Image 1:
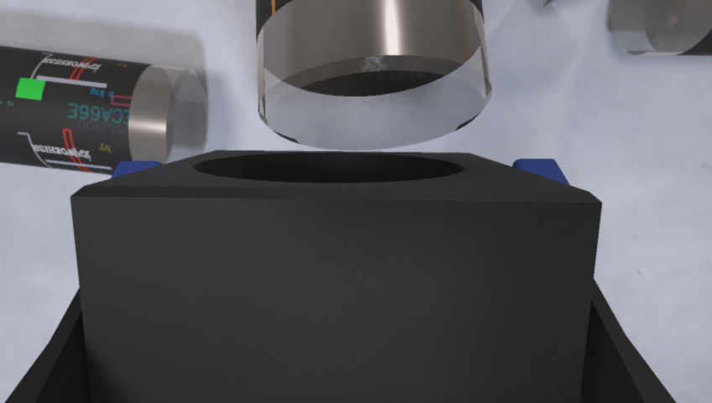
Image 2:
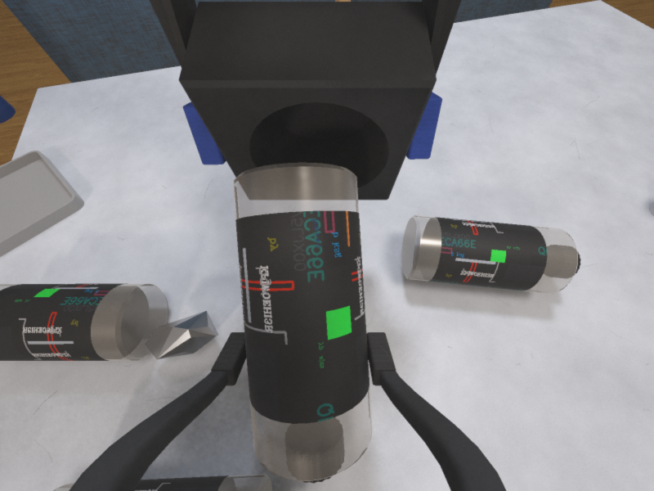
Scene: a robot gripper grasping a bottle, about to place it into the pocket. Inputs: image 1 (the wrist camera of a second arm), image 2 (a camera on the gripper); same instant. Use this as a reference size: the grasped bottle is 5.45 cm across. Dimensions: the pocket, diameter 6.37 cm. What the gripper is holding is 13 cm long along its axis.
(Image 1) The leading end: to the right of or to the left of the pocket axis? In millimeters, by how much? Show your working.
Leading end at x=374, y=119, pocket at x=330, y=163
Gap along the axis ≈ 10.7 mm
Pushed straight in, it lands at x=373, y=164
Its miss has a component of 43.1 px to the right
Scale that way ≈ 4.1 px/mm
Offset = 43.1 / 4.1 = 10.5 mm
=> right, 10.5 mm

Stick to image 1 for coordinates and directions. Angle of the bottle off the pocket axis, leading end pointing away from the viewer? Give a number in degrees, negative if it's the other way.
-21
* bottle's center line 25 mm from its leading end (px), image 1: x=367, y=24
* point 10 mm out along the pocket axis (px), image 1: x=330, y=122
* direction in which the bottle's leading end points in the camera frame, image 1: [0.05, 0.98, -0.18]
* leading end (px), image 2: x=296, y=178
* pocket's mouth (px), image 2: x=319, y=160
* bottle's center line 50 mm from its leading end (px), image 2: x=304, y=288
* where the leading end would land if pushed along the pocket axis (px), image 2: x=297, y=159
